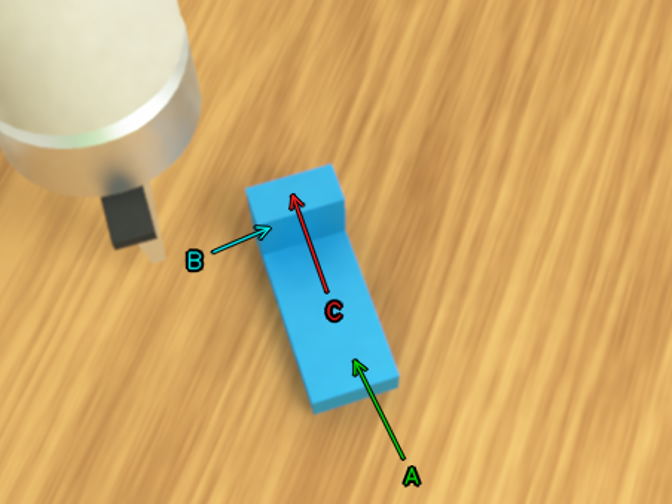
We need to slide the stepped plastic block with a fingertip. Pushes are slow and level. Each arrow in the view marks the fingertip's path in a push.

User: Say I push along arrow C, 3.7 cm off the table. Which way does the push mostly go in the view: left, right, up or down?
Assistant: up

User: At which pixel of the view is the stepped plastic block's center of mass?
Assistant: (316, 278)

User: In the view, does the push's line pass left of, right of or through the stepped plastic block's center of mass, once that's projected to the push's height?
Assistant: Through it

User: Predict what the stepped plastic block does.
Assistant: It slides along with almost no turn.
